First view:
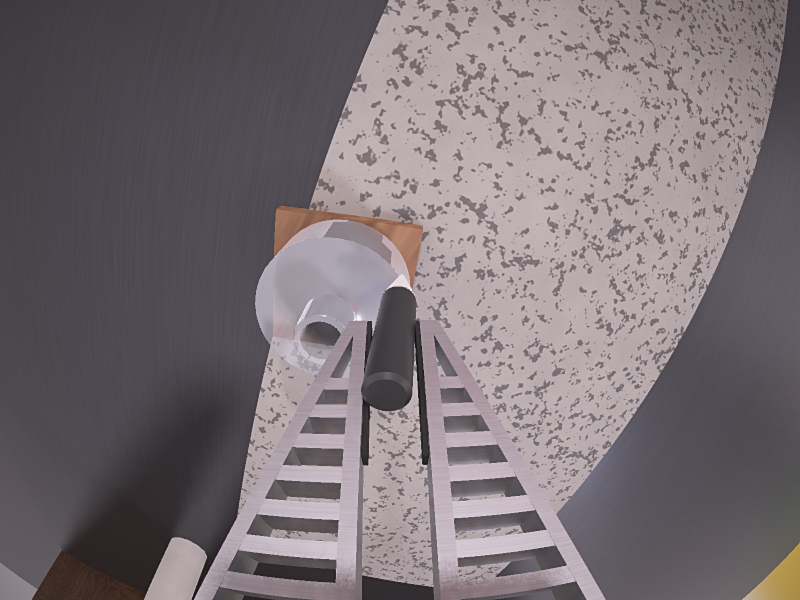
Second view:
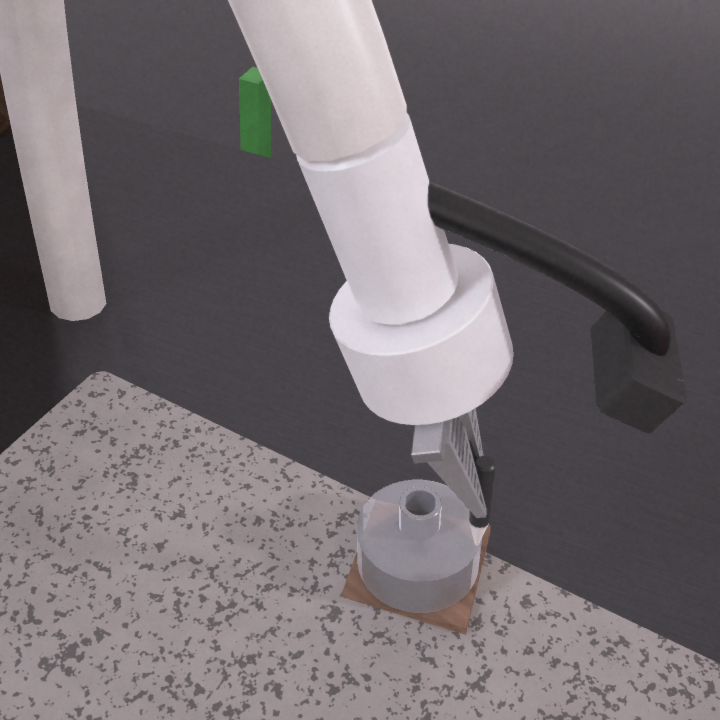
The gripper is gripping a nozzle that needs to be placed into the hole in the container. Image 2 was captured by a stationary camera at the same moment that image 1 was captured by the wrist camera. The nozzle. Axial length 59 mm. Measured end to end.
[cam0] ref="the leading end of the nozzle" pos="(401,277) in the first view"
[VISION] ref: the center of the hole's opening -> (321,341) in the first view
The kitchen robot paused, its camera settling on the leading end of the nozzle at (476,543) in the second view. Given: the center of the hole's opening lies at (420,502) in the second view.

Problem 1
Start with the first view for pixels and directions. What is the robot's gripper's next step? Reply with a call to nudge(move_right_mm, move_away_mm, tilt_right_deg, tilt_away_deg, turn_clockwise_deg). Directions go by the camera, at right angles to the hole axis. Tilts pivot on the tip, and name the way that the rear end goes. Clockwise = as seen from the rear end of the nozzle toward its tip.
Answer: nudge(-22.5, 37.7, 2, -1, 0)
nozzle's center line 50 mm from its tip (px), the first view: (389,368)
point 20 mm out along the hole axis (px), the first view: (311,371)
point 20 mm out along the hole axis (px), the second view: (421,478)
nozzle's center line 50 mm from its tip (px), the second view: (483,475)
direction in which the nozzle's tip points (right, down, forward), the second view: [0.02, 0.77, 0.64]
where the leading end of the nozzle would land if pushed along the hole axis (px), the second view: (475,556)
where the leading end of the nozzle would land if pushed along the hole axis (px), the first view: (402,265)

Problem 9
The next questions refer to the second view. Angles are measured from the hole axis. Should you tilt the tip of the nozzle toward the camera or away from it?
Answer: away

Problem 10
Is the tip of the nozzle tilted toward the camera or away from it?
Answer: toward
